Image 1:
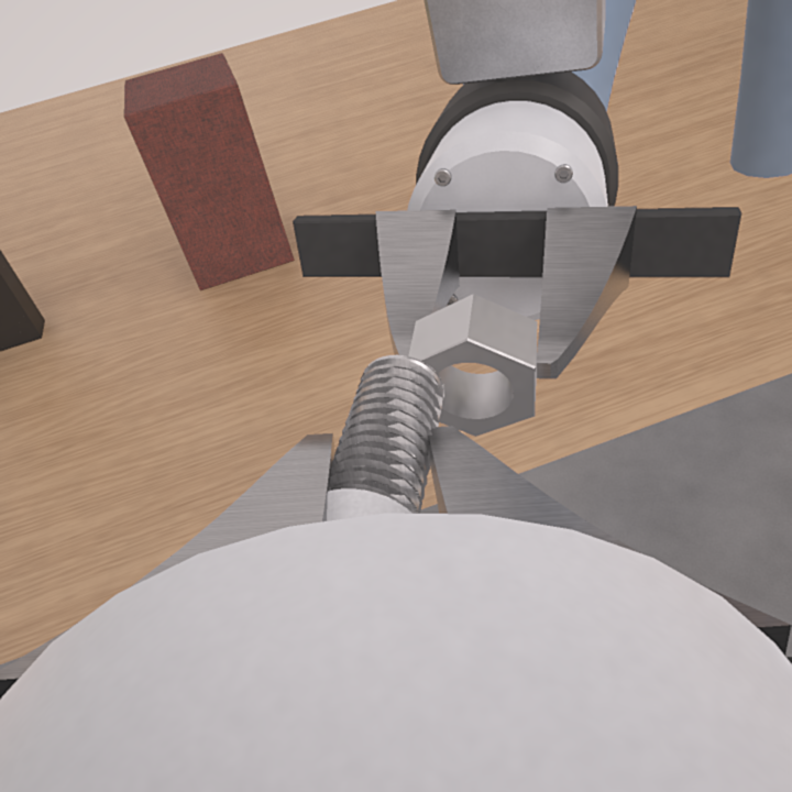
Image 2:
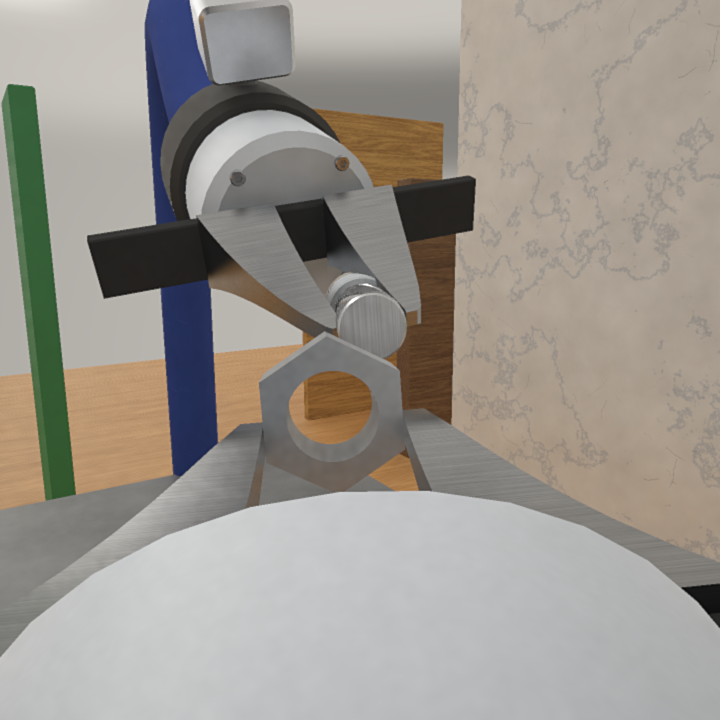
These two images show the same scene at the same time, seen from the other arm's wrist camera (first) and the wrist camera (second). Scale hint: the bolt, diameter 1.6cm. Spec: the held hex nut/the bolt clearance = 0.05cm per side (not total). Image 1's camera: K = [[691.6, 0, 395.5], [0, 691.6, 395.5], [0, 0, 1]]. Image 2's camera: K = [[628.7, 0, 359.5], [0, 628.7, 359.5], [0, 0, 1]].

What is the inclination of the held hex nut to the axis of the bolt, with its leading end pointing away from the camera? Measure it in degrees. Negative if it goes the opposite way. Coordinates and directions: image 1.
4
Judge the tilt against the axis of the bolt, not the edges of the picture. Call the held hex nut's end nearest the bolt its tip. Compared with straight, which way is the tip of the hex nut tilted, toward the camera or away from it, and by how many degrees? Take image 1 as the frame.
Away from the camera, 4°
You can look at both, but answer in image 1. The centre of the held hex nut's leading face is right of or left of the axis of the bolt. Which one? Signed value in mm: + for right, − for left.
13.4
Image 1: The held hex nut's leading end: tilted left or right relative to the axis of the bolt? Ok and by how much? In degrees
Right, 2 degrees
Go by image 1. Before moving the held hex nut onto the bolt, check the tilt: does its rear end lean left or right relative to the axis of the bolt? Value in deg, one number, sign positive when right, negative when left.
-2
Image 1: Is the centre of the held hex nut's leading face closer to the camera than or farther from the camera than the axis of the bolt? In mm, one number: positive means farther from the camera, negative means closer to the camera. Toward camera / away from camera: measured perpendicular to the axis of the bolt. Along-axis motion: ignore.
10.2
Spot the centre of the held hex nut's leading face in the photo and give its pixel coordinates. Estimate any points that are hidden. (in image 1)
[471, 392]
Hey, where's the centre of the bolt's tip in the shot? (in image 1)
[402, 385]
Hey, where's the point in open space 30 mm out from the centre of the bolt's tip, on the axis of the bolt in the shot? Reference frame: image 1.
[428, 291]
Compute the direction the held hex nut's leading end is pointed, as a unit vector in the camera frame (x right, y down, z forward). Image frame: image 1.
[-0.16, 0.73, -0.66]
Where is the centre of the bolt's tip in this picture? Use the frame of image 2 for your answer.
[372, 327]
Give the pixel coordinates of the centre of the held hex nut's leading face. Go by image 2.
[330, 403]
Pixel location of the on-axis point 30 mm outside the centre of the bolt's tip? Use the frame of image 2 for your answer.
[387, 350]
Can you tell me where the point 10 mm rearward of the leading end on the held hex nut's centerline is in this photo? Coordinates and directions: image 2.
[332, 412]
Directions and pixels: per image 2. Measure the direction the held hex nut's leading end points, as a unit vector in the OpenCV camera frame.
[-0.08, -0.11, 0.99]
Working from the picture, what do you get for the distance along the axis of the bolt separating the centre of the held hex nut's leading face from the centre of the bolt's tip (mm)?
12.9 mm
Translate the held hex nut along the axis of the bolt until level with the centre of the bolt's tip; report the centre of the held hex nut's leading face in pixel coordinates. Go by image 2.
[329, 388]
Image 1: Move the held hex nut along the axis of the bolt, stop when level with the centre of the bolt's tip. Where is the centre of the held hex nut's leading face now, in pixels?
[464, 437]
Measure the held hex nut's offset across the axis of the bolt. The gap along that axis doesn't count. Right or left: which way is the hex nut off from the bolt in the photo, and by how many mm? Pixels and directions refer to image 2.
Left, 9.7 mm
